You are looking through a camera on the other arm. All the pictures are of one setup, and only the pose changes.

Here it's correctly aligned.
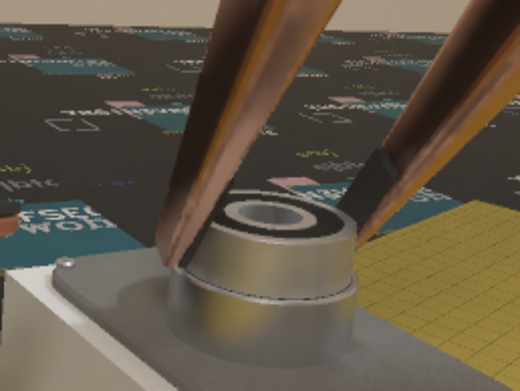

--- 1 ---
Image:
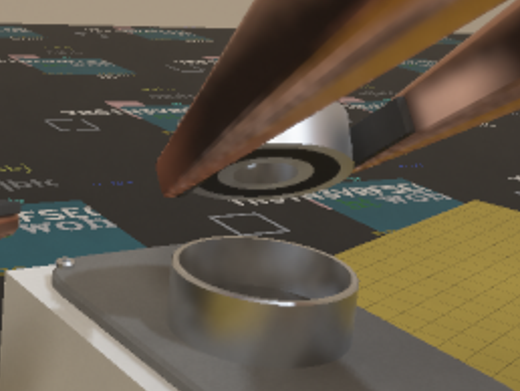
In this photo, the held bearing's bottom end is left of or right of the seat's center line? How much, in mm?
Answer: Left, 1.8 mm
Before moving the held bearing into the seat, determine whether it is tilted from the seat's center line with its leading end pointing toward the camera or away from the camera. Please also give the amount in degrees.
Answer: Toward, 33.5 degrees
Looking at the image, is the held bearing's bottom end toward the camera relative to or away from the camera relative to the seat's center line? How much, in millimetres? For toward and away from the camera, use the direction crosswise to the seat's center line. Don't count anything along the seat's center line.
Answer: Toward, 1.0 mm
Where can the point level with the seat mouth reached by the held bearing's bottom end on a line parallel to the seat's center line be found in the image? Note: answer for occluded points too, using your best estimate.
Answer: x=255, y=267

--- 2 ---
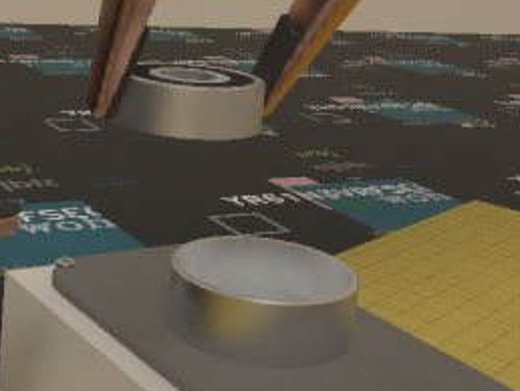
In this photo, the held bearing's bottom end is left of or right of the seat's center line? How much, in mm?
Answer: Left, 20.1 mm
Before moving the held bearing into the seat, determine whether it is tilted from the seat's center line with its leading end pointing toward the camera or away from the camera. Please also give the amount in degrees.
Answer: 0.0 degrees
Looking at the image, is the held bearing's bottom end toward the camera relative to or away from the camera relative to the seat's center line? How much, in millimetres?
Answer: Away, 28.3 mm
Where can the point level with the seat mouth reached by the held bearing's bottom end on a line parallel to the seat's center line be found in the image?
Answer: x=176, y=214

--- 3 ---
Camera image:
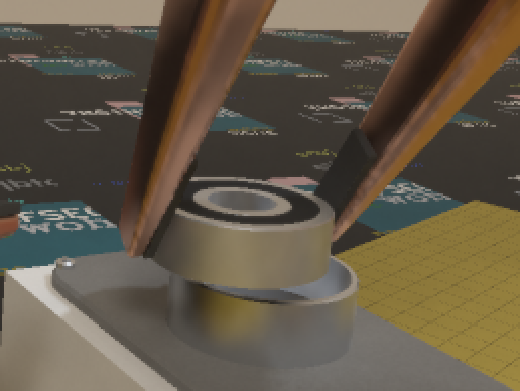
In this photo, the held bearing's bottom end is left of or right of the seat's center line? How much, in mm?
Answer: Left, 5.5 mm
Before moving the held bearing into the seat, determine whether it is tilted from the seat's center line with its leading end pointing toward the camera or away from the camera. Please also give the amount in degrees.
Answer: Toward, 0.4 degrees
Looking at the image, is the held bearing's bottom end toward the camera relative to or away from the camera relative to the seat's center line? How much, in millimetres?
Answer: Toward, 11.9 mm
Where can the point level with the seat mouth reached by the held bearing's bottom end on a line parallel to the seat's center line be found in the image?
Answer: x=234, y=283

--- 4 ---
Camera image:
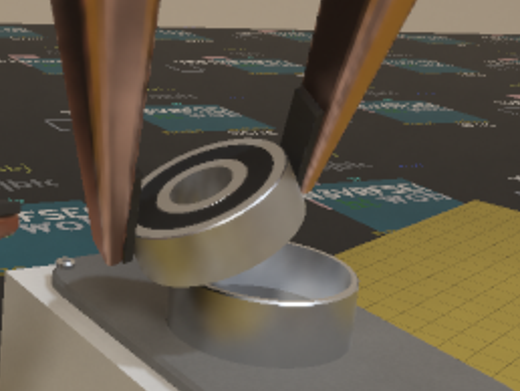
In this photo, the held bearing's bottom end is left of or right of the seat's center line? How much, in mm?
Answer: Left, 9.3 mm
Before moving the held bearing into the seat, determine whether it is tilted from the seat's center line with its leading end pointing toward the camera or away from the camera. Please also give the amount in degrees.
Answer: Away, 14.4 degrees
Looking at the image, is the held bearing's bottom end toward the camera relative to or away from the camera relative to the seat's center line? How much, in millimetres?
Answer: Toward, 7.2 mm
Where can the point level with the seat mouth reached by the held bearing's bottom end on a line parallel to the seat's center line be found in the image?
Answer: x=216, y=272

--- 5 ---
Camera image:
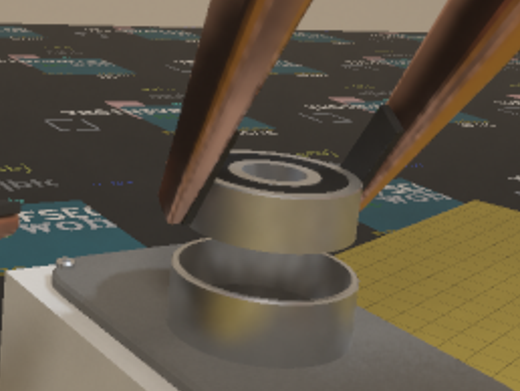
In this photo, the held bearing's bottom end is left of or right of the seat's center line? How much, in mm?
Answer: Left, 0.1 mm
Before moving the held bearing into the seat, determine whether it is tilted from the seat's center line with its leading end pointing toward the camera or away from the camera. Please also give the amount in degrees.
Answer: Away, 0.2 degrees
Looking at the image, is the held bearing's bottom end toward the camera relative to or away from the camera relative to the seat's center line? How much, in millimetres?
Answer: Away, 0.2 mm
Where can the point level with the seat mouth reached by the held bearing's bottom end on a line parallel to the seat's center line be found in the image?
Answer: x=264, y=266

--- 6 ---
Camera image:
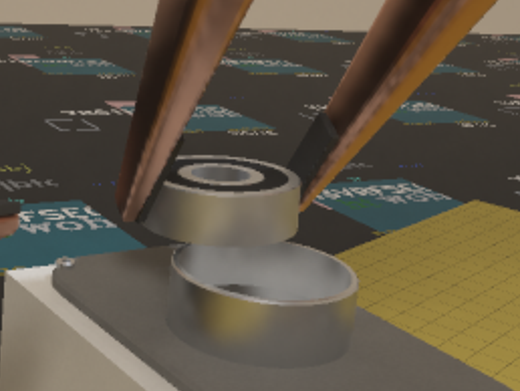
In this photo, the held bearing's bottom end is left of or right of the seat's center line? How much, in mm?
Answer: Left, 10.6 mm
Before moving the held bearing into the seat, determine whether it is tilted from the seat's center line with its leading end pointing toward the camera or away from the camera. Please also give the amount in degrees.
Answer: Toward, 0.4 degrees
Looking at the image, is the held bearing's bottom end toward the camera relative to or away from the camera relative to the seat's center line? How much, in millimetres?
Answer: Away, 16.8 mm
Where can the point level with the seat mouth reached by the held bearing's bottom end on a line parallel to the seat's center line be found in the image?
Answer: x=216, y=234

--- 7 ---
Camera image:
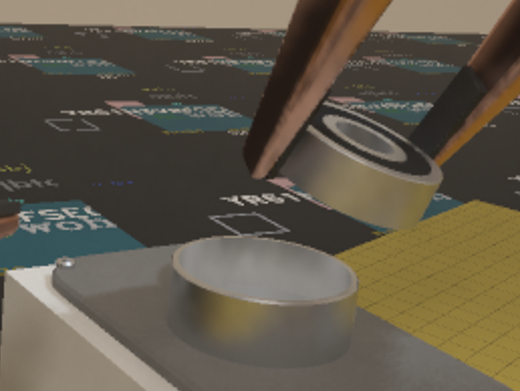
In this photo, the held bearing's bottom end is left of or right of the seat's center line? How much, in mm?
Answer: Right, 13.4 mm
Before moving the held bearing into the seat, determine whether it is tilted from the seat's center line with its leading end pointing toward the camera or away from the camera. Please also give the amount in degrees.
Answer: Away, 4.5 degrees
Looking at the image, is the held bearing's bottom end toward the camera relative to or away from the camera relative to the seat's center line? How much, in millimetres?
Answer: Away, 10.3 mm
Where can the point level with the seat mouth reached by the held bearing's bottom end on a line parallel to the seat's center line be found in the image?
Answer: x=331, y=259
